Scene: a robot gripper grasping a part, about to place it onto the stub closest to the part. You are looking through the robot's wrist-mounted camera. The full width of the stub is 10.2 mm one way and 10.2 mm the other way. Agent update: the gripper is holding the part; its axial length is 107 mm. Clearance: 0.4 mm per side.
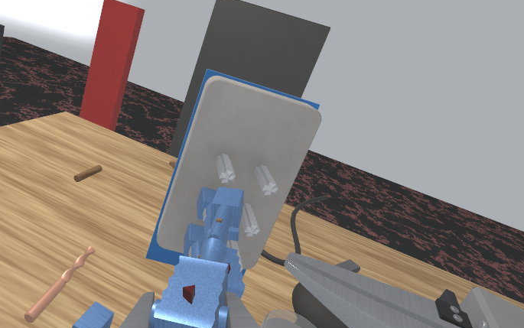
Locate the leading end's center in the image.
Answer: (230, 199)

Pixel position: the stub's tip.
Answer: (227, 178)

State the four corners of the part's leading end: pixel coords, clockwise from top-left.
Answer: (218, 186), (244, 189), (242, 212), (217, 209)

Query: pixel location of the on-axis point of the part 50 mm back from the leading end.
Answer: (215, 246)

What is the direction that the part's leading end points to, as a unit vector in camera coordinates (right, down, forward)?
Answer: [0.26, -0.26, 0.93]

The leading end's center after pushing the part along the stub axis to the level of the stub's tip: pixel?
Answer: (226, 183)

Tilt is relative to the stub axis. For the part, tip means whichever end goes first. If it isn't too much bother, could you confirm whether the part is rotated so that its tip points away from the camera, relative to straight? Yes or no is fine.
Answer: Yes

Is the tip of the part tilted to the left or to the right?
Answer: The tip is tilted to the right.

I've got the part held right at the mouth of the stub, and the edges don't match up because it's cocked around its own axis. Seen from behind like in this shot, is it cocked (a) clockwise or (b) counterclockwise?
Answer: b

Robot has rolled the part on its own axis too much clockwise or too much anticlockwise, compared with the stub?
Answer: anticlockwise

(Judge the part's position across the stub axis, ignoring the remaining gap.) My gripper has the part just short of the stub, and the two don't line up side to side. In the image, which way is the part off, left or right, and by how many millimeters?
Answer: Left, 1.4 mm

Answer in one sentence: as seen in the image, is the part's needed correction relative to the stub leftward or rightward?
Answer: Its needed correction is rightward.

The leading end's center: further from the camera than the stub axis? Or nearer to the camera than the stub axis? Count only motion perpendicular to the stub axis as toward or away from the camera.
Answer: further

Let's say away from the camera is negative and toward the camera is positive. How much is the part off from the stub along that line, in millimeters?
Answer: -3.4 mm

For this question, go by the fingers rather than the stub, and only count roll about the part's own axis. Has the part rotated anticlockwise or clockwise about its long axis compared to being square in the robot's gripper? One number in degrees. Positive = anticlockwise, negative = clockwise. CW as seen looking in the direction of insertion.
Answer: 0

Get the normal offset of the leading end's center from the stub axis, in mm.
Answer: 3.7 mm
